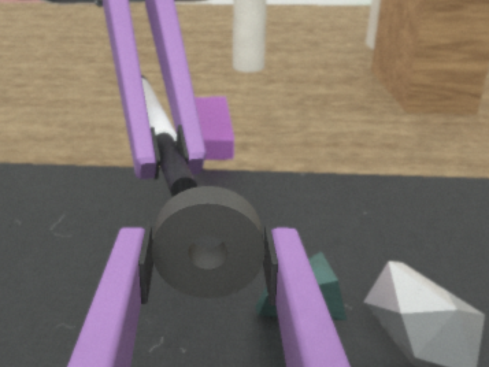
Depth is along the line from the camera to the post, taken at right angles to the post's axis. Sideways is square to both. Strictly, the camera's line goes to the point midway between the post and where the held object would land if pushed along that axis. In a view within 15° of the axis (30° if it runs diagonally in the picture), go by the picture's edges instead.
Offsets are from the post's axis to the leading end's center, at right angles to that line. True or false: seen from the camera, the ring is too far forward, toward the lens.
False

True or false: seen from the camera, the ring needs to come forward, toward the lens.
True

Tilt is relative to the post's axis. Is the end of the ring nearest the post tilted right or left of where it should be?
right

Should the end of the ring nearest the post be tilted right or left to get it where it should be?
left

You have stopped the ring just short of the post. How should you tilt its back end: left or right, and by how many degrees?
Right, 14°

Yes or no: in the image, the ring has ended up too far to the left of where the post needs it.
No

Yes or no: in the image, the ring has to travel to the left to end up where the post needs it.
Yes

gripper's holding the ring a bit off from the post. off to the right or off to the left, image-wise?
to the right
